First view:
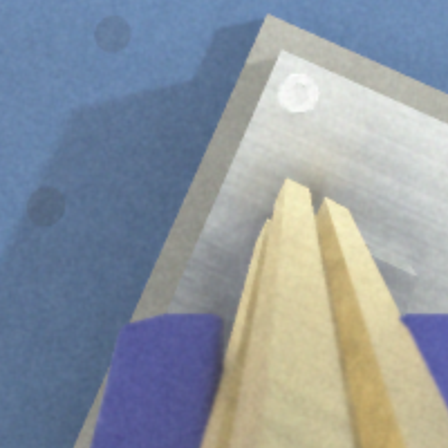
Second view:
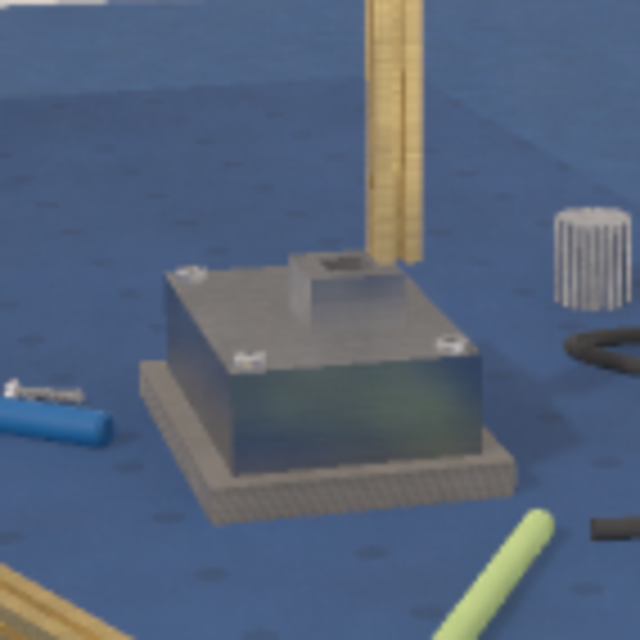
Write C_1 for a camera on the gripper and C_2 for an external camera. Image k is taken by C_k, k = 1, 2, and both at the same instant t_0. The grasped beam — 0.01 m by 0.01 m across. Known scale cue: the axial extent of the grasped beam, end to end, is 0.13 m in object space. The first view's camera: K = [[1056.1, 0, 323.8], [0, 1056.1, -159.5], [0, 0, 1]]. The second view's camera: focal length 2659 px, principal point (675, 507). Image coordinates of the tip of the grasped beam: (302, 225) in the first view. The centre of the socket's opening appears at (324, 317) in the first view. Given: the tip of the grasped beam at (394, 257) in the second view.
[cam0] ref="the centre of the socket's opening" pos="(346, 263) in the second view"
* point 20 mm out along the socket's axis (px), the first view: (328, 348)
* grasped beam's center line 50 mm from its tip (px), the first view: (305, 282)
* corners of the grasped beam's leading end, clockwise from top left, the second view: (367, 252), (412, 250), (422, 262), (377, 264)
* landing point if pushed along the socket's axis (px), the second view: (394, 274)
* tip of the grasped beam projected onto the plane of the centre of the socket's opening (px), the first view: (301, 222)
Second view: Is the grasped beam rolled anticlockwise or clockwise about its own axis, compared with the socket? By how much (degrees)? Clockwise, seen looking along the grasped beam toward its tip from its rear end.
clockwise, 2°
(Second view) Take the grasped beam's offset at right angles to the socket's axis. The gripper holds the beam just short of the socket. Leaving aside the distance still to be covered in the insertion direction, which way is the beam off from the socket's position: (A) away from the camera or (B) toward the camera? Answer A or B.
B
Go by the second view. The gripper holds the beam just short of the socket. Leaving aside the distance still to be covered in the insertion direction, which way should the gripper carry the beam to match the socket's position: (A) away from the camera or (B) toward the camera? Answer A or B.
A
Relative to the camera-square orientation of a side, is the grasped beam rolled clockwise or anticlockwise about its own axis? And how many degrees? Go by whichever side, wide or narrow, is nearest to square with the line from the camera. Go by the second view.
Unclear from this view: probably between 24° clockwise and 22° anticlockwise. A closer look or another angle would help.
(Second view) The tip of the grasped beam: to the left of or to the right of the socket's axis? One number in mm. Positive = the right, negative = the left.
+10.8
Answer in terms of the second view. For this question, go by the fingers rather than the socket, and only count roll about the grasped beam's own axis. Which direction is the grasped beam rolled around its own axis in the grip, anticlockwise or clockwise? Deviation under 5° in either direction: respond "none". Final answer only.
clockwise
